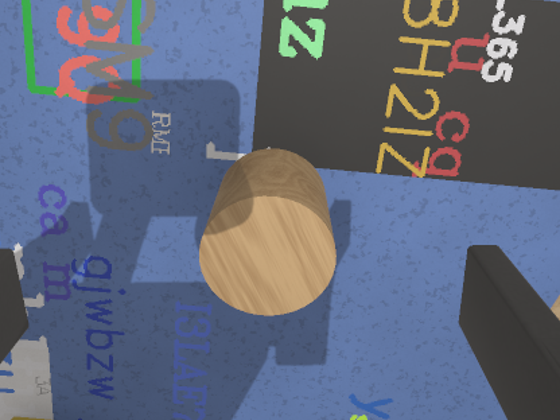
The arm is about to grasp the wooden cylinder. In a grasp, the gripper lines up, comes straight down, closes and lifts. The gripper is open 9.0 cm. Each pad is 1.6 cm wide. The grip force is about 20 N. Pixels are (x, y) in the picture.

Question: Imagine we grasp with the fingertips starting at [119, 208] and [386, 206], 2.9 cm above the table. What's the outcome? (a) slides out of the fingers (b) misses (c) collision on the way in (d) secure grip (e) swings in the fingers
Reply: d
